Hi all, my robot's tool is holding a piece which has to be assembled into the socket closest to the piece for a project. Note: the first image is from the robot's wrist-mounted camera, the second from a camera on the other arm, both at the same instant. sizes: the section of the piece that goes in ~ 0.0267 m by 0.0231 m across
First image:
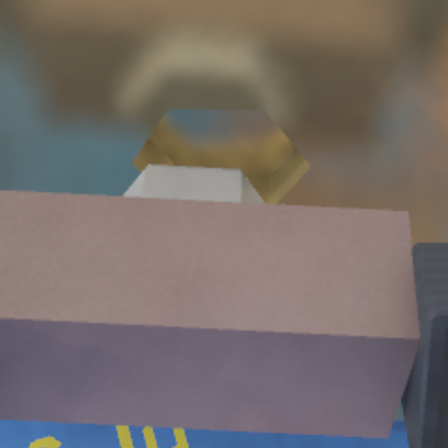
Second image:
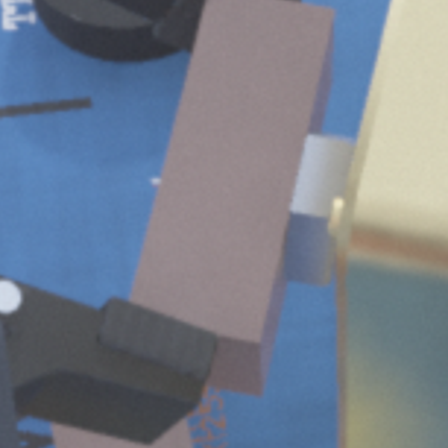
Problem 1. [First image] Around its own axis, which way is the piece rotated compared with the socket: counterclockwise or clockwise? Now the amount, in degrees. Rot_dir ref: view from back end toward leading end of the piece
Clockwise, 4°
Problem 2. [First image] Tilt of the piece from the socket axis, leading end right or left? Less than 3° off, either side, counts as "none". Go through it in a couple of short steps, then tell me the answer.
Leading end at (194, 218)
20 mm back along its center line: (184, 331)
If it were straight, that would be at (181, 334)
The difference has a component of 2.7 px right
At about 7.41 px/mm, that's 2.7 / 7.41 = 0.4 mm
Its back end leans asin(0.4 / 20) = 1° that way, so its leading end points left
Answer: none
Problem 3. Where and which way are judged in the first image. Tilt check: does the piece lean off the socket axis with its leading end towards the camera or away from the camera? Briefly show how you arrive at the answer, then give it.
If it were straight, the piece would be seen about 53° from end-on
It's seen about 50° from end-on
Its back end leans 53 - 50 = 3° towards the camera, so its leading end points away from the camera
Answer: Away
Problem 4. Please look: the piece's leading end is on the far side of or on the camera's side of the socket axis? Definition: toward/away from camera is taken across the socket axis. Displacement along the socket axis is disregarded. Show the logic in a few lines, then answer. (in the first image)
The first image: leading end at (194, 218), socket at (220, 164)
The second image: leading end at (344, 212), socket at (400, 239)
Let g be the gap along the axis, d the offset away from the first image's camera, and s the offset to the right in the first image
s ≈ -3.2 mm
In the first image it looks 8.2 mm out along the axis: 0.76 g + 0.65 d + 0.01 s = 8.2
In the second image it looks 9.5 mm out along the axis: 1.0 g - 0.07 d + 0.03 s = 9.5
Solving: g = 9.7 mm, d = 1.3 mm
Answer: Far side
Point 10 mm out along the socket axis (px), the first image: (216, 216)
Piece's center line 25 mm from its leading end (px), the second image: (191, 183)
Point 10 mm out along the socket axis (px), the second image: (338, 227)
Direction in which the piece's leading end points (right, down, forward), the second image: [0.98, 0.19, -0.01]
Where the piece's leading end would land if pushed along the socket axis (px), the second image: (404, 223)
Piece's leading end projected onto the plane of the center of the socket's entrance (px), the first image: (199, 168)
